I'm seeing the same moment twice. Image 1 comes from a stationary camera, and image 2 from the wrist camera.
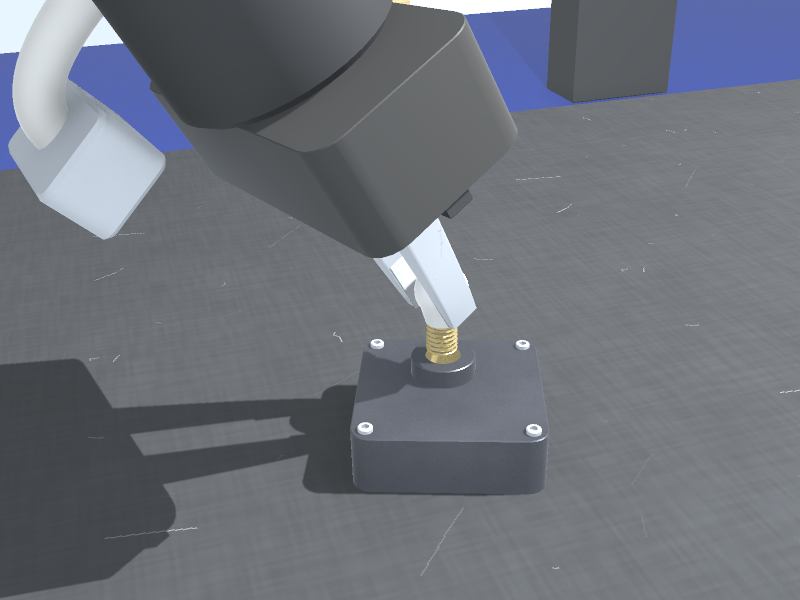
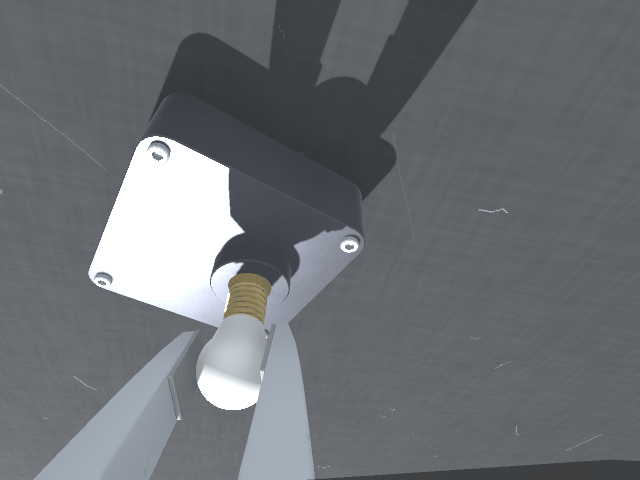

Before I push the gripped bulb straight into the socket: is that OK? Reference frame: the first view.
Yes. It's lined up and straight, so guide it straight in.
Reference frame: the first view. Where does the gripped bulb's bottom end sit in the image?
(441, 348)
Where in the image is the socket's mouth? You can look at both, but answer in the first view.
(443, 354)
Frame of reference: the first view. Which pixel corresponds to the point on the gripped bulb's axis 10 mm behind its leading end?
(441, 325)
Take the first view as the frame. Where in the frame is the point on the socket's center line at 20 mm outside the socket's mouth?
(443, 308)
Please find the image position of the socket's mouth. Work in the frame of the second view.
(249, 287)
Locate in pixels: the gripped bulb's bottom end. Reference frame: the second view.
(248, 293)
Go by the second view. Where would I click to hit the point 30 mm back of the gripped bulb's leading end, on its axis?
(232, 387)
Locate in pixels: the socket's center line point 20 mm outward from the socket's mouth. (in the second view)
(240, 344)
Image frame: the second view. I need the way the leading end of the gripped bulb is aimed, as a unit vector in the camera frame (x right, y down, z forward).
[0.01, -0.70, 0.72]
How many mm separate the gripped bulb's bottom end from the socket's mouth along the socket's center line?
2.9 mm
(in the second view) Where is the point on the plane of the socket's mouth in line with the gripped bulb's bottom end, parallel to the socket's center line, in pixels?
(249, 286)
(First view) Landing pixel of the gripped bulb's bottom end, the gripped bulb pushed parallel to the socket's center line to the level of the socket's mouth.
(441, 355)
